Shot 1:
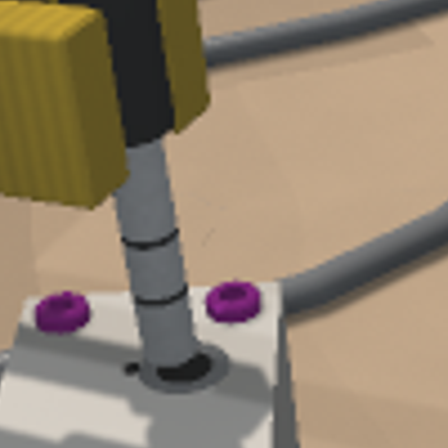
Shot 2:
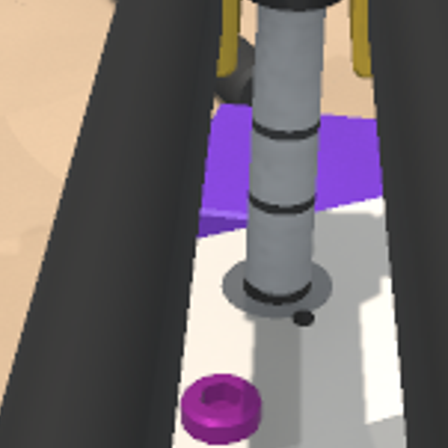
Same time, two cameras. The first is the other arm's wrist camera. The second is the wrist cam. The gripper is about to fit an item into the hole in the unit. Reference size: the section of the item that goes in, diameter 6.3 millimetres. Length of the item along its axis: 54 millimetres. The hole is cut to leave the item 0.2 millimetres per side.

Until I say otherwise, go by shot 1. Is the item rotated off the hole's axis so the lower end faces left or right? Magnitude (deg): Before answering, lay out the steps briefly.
Lower end at [171, 356]
30 mm back along its center line: [130, 126]
If it were straight, that would be at [135, 121]
The difference has a component of 5.5 px left
At about 9.47 px/mm, that's 5.5 / 9.47 = 0.6 mm
Its tail end leans asin(0.6 / 30) = 1° that way, so its lower end points right
Answer: right, 1°
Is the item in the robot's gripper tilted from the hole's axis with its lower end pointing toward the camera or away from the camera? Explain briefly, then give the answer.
Lower end at [171, 356]
30 mm back along its center line: [130, 126]
If it were straight, that would be at [135, 121]
The difference has a component of 3.7 px toward the camera
At about 4.01 px/mm, that's 3.7 / 4.01 = 0.9 mm
Its tail end leans asin(0.9 / 30) = 2° that way, so its lower end points away from the camera
Answer: away
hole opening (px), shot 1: [184, 367]
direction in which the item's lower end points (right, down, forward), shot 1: [0.12, 0.84, 0.53]
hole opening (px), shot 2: [277, 285]
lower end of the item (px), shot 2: [277, 282]
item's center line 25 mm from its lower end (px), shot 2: [289, 40]
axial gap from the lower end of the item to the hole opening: 1.2 mm
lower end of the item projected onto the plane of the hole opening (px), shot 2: [277, 294]
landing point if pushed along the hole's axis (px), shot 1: [172, 365]
